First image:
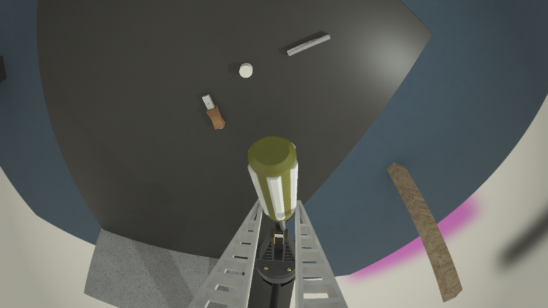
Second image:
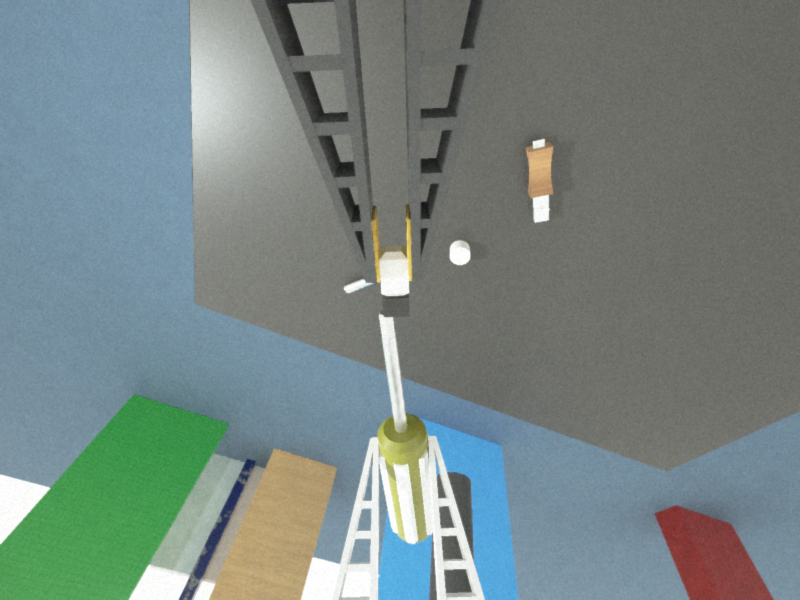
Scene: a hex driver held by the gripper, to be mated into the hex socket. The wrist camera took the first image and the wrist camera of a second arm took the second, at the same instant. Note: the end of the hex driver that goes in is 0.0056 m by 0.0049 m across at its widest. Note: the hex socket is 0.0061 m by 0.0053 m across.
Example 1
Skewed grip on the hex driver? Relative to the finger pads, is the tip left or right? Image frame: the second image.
left
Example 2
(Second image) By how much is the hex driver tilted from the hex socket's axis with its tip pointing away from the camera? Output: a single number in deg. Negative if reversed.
1
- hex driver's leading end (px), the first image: (283, 228)
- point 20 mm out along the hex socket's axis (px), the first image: (279, 222)
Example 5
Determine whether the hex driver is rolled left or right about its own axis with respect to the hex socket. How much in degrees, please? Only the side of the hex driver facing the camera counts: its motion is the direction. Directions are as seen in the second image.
Can't tell exactly from this view: somewhere between 9° left and 22° right. A closer look or another angle would help.
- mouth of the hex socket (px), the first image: (279, 227)
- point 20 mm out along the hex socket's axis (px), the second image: (398, 353)
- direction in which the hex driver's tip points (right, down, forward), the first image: [0.08, 0.59, 0.80]
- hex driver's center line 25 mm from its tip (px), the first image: (282, 221)
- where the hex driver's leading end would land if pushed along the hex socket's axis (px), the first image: (283, 228)
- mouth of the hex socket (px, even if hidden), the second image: (396, 310)
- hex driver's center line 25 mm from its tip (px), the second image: (393, 366)
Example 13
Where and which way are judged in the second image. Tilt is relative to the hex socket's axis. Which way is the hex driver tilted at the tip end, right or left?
Left
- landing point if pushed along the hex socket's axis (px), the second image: (385, 311)
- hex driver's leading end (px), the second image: (385, 312)
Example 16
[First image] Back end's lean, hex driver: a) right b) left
b
